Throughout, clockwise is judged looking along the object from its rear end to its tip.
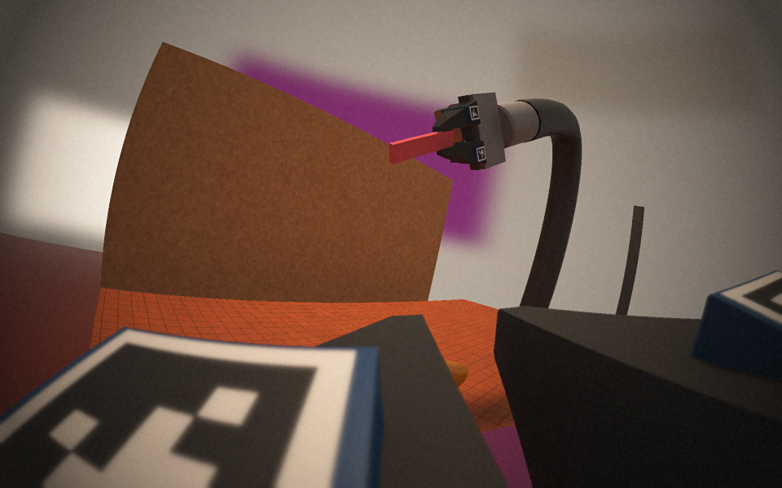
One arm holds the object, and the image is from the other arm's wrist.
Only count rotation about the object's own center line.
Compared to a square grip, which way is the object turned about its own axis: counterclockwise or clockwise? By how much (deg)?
counterclockwise, 19 deg

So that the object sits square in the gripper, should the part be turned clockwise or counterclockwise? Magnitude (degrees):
clockwise, 19 deg
